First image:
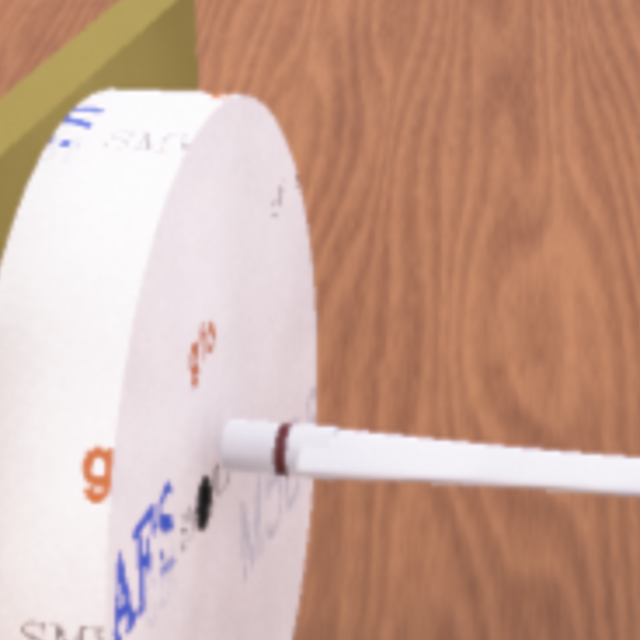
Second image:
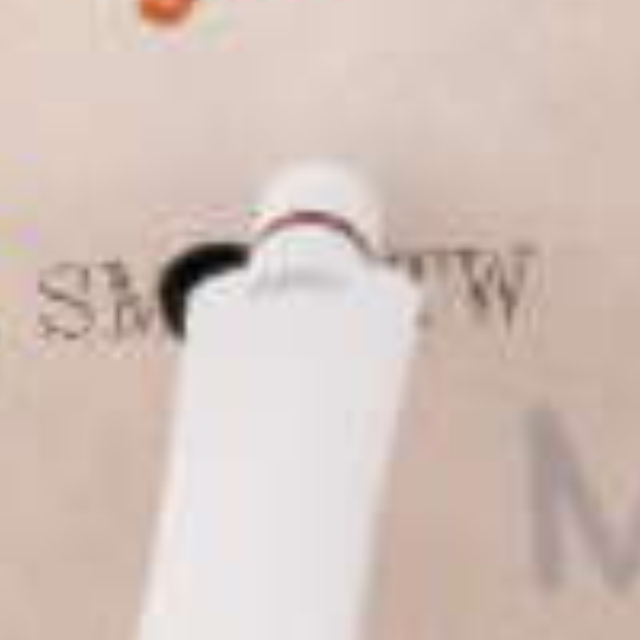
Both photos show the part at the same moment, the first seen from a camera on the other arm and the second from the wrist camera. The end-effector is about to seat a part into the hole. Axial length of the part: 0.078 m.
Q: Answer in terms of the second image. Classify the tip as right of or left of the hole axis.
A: right
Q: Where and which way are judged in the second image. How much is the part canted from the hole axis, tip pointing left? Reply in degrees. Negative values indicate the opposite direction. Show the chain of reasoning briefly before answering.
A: Tip at (320,217)
30 mm back along its center line: (267,526)
If it were straight, that would be at (267,526)
The difference has a component of 0.0 px left
At about 25.91 px/mm, that's 0.0 / 25.91 = 0.0 mm
Its tail end leans asin(0.0 / 30) = 0° that way
Final answer: 0
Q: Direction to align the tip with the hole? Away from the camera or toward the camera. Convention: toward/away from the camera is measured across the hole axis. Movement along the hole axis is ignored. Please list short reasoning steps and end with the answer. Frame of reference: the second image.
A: The second image: tip at (320,217), hole at (222,300)
The first image: tip at (227,445), hole at (203,503)
Let g be the gap along the axis, d the offset away from the second image's camera, and s the offset to the right in the second image
s ≈ 3.9 mm
In the second image it looks -5.0 mm out along the axis: 0.44 g + 0.9 d - 0.03 s = -5.0
In the first image it looks 2.1 mm out along the axis: 0.96 g + 0.05 d + 0.26 s = 2.1
Solving: g = 1.5 mm, d = -6.1 mm
Final answer: away
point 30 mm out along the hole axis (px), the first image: (468,526)
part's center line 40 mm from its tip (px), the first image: (582,473)
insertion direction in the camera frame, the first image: [-0.96, -0.09, 0.28]
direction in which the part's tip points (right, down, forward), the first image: [-0.96, -0.09, 0.28]
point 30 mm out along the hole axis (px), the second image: (148,620)
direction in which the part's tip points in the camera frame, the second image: [0.03, -0.41, 0.91]
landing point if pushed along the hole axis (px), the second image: (322,205)
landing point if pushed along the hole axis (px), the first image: (215,444)
